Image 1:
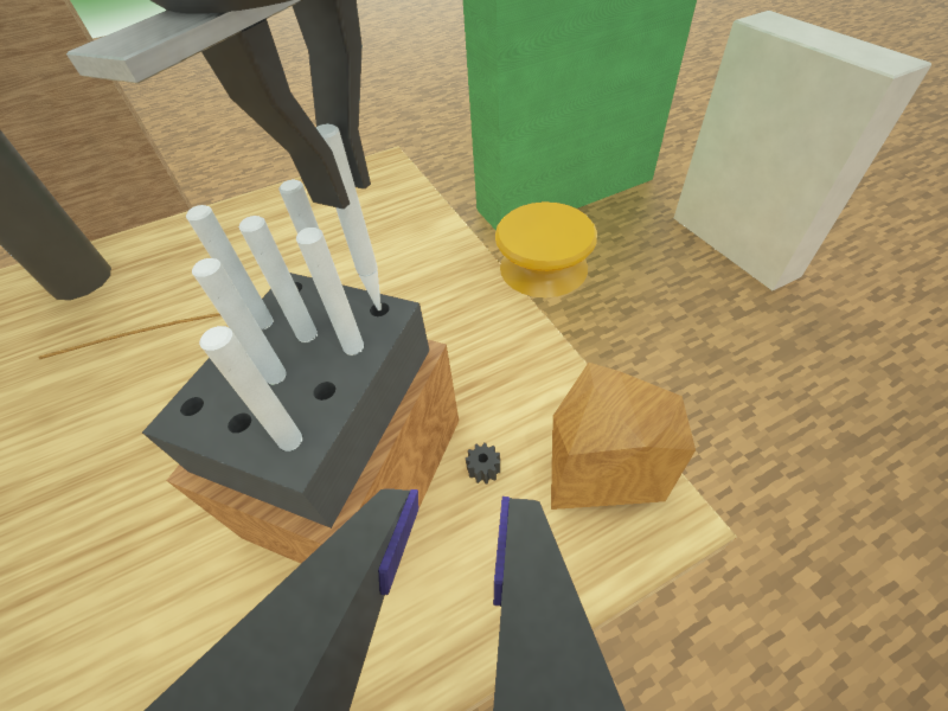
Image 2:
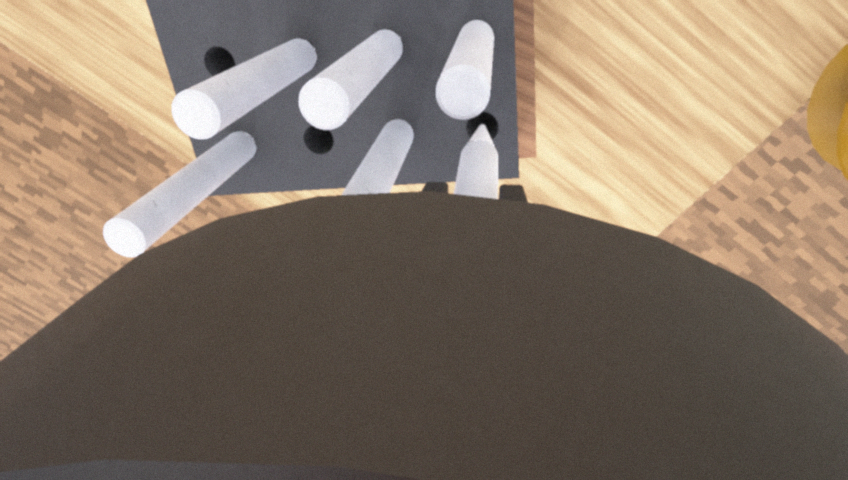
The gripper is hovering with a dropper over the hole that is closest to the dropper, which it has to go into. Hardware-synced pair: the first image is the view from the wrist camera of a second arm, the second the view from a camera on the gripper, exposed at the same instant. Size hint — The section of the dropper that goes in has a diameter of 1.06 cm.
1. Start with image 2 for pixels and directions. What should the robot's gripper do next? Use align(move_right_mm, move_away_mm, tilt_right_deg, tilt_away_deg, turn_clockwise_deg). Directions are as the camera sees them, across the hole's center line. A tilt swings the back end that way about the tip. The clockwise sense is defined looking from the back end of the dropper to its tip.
align(0.0, 0.2, 0, 0, 0)
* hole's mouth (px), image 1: [379, 309]
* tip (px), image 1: [379, 309]
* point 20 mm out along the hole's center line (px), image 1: [371, 283]
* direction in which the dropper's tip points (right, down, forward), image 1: [0.06, 0.63, 0.78]
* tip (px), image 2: [482, 127]
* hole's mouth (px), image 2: [482, 127]
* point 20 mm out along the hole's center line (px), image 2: [480, 146]
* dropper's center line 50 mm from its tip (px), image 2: [476, 183]
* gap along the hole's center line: 0 mm
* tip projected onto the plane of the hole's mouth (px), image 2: [482, 127]
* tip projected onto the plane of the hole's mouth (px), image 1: [379, 309]
